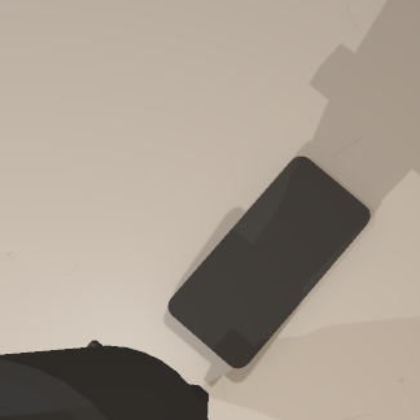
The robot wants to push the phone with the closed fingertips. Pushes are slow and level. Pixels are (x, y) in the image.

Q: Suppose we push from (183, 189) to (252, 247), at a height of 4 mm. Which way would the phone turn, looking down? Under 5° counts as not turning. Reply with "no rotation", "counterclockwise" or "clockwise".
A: no rotation
